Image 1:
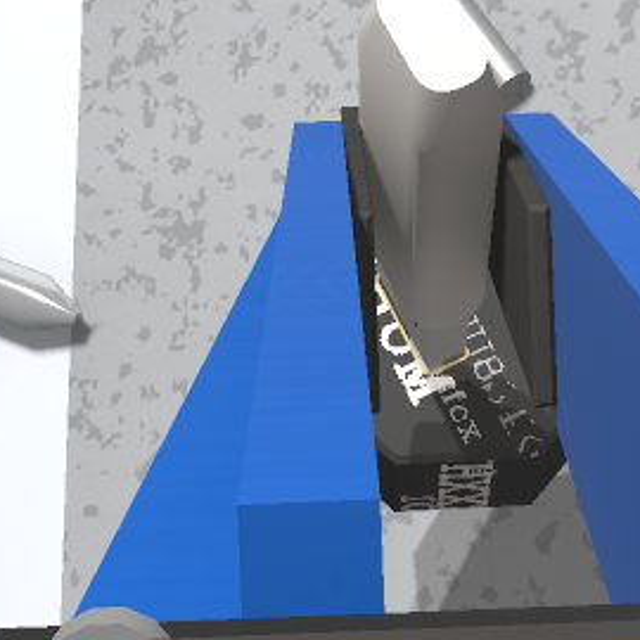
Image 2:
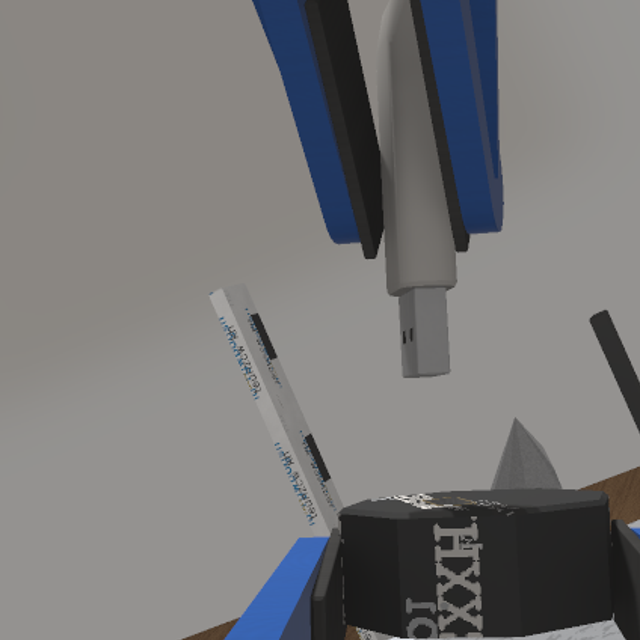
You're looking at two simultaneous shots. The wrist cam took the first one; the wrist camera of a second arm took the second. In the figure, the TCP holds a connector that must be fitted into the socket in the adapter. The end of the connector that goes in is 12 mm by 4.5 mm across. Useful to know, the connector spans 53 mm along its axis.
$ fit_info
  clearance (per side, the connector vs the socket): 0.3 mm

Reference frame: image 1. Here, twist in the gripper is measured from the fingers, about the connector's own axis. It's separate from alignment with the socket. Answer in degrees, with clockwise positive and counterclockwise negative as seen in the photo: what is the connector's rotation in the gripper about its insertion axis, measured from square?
-23.0°
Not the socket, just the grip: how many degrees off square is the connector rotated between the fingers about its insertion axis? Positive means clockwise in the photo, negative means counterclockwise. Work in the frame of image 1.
-23.0°
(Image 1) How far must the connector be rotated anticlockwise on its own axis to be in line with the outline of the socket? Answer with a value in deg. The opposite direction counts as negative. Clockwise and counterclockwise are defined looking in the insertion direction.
0.0
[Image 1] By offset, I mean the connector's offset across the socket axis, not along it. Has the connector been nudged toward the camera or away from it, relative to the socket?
Toward it
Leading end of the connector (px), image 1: (420,308)
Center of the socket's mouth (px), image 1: (421,315)
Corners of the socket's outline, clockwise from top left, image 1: (375,276), (416,258), (467,355), (426,374)
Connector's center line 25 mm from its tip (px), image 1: (424,195)
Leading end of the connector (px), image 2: (425,376)
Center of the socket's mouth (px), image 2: (447,501)
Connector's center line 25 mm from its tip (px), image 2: (416,200)
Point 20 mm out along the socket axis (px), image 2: (440,363)
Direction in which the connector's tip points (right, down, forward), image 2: [0.05, 0.99, -0.11]
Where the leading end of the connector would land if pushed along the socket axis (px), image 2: (432,506)
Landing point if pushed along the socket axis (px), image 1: (417,377)
